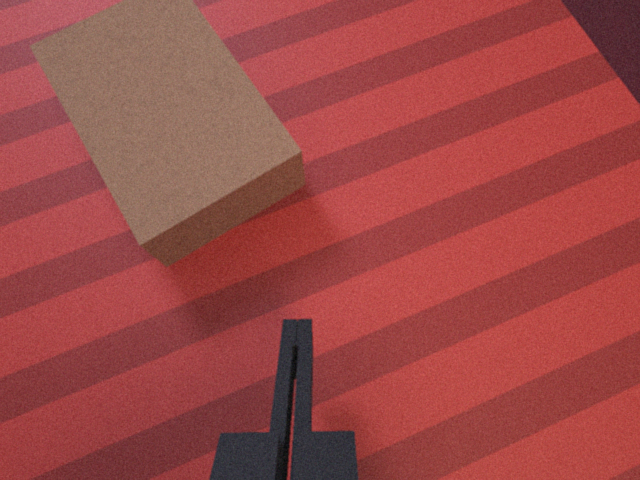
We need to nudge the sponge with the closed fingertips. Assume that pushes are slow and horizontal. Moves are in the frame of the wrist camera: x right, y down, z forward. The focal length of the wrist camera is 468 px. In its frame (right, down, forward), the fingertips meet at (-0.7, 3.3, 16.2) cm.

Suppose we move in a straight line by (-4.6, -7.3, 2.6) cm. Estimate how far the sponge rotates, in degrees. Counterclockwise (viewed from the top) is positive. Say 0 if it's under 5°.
0

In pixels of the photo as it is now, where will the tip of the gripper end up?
(185, 139)

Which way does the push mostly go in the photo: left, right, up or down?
up

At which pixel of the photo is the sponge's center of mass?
(170, 116)

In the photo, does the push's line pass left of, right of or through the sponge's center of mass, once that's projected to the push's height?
Through it
